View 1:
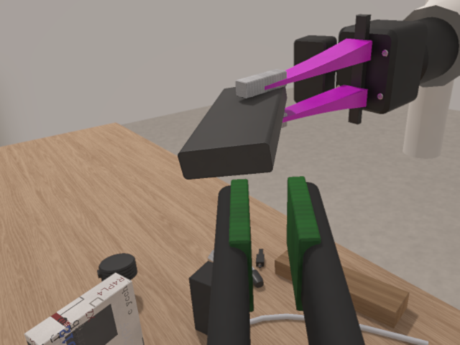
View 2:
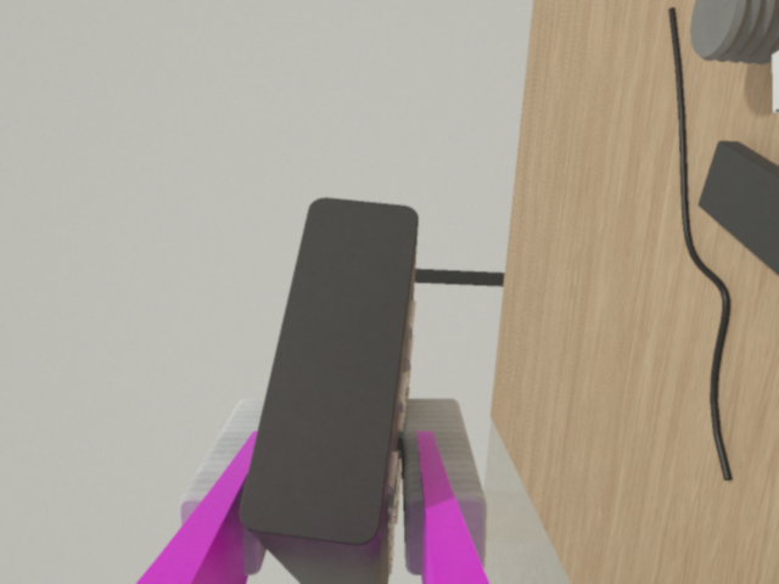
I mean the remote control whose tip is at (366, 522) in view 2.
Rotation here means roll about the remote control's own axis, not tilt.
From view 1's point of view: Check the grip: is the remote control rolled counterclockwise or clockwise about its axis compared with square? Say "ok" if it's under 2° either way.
Counterclockwise

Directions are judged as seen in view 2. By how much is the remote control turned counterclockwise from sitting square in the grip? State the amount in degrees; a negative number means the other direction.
-7

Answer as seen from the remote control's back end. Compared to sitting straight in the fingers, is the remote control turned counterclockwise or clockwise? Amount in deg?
Clockwise, 7°

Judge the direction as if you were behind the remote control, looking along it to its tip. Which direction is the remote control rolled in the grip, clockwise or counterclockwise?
Clockwise

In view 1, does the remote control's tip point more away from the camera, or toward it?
Toward
